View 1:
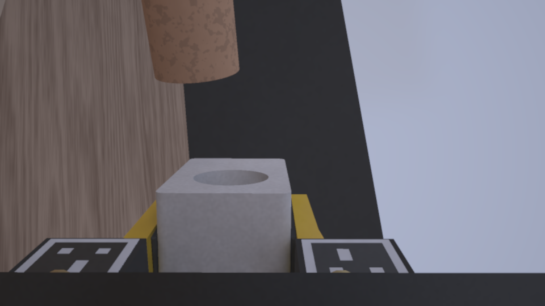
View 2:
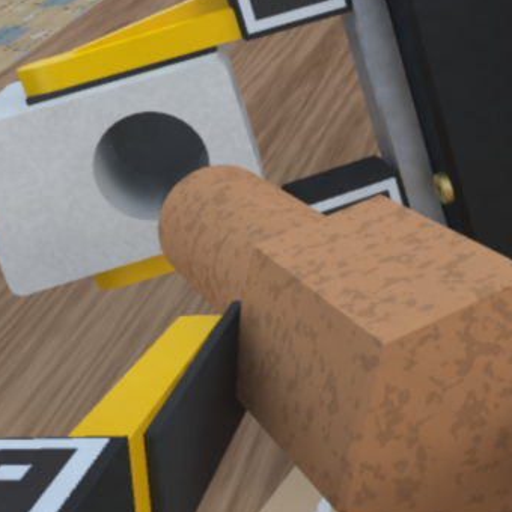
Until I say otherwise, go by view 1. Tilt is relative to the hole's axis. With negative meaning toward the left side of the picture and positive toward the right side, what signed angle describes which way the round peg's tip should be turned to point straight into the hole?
-6°
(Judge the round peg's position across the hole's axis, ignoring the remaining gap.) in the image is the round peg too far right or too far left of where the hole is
too far left
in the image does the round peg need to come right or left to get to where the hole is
right
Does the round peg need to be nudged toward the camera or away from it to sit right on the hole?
Away from it
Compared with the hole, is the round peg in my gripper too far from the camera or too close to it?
It's too close to the camera.
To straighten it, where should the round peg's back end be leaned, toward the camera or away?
It should be leaned away from the camera.
